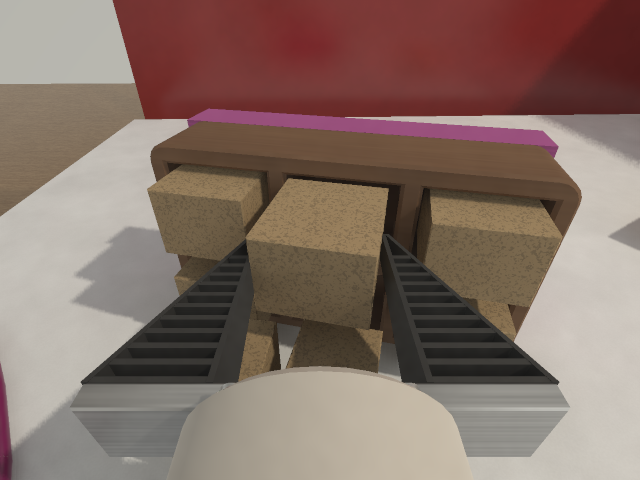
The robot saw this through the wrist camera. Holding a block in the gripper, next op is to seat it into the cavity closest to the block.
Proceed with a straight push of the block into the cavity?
Yes. It's lined up and straight, so guide it straight in.
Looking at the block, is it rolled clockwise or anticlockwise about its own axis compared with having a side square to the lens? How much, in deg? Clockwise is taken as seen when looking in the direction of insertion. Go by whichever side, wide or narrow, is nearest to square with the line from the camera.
Anticlockwise, 15.9 degrees
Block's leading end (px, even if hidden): (336, 216)
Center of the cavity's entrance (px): (339, 221)
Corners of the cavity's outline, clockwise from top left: (285, 175), (400, 187), (389, 263), (289, 249)
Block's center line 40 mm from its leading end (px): (314, 274)
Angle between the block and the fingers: 13.0 degrees
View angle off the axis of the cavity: 32.5 degrees
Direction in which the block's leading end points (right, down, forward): [0.22, -0.55, 0.80]
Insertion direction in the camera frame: [0.22, -0.55, 0.80]
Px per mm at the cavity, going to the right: 2.3
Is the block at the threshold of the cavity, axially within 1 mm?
Yes
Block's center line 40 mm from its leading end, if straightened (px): (314, 274)
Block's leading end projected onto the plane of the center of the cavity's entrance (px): (336, 216)
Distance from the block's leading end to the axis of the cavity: 2.8 mm
